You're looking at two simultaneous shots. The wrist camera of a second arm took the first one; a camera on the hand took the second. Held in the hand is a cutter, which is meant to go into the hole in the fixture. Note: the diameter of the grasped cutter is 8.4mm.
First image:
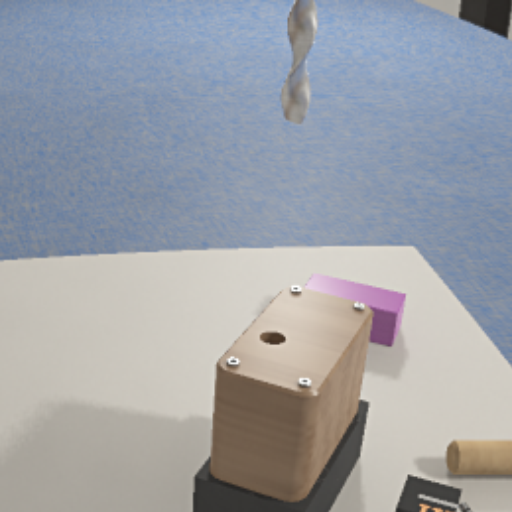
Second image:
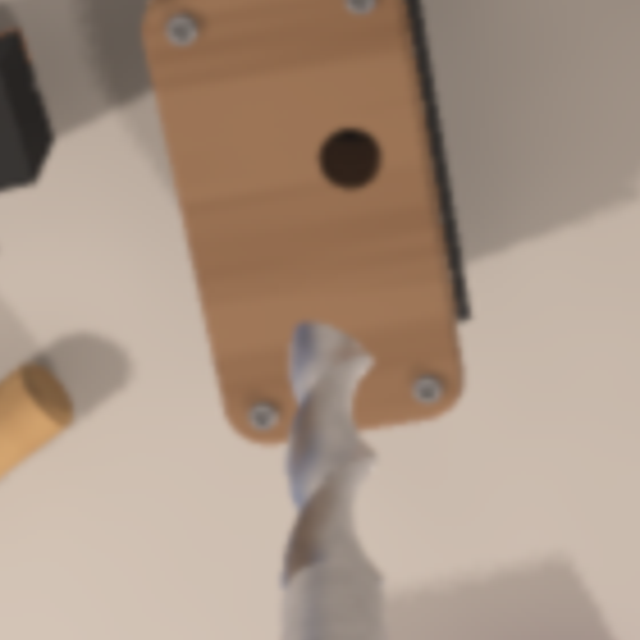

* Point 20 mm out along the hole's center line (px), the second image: (351, 206)
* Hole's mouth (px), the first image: (272, 337)
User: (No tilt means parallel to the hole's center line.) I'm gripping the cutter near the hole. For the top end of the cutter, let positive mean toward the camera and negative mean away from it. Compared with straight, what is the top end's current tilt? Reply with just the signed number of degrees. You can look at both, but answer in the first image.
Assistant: -2
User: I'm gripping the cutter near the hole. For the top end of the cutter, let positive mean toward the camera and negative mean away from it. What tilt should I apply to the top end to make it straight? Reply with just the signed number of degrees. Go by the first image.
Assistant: 2
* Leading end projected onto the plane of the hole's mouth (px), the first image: (273, 344)
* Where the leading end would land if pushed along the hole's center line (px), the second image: (332, 132)
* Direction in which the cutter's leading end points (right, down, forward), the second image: [-0.01, -0.45, 0.89]
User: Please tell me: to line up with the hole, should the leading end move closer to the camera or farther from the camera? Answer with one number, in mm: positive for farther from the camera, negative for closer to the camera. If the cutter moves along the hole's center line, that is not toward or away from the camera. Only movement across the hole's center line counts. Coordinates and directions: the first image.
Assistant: 4.3
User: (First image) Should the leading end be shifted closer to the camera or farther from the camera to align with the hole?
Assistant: Farther
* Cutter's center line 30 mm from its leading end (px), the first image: (302, 17)
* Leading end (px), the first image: (293, 120)
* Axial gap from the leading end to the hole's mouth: 75.1 mm
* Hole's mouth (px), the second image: (350, 158)
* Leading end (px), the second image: (331, 346)
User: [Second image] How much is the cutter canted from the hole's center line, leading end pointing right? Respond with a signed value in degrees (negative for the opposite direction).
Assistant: 0
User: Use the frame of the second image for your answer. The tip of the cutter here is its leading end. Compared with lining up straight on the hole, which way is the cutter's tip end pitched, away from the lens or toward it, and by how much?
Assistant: Toward the lens, 2°
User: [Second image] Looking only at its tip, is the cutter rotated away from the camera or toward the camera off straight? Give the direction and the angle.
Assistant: Toward the camera, 2°
